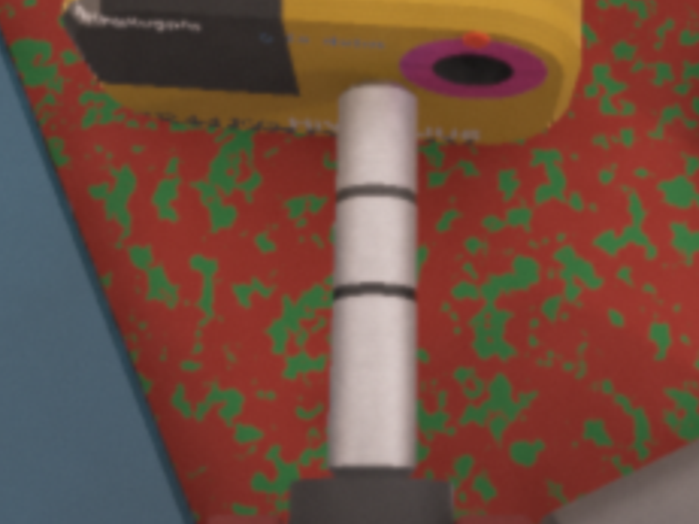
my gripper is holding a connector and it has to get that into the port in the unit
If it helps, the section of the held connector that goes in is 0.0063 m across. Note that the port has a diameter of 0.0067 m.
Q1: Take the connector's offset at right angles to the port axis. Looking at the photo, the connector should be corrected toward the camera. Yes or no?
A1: Yes
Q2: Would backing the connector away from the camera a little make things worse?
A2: Yes
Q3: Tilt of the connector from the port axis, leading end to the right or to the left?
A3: left
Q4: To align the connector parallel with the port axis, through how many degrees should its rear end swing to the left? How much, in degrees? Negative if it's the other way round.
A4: 4
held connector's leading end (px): (377, 89)
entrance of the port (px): (472, 70)
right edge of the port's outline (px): (514, 73)
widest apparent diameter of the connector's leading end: 53 px
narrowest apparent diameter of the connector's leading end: 20 px
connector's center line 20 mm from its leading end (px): (373, 338)
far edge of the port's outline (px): (470, 86)
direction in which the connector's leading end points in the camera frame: [0.01, -0.90, 0.45]
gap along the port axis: 1.3 mm
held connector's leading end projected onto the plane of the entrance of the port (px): (379, 75)
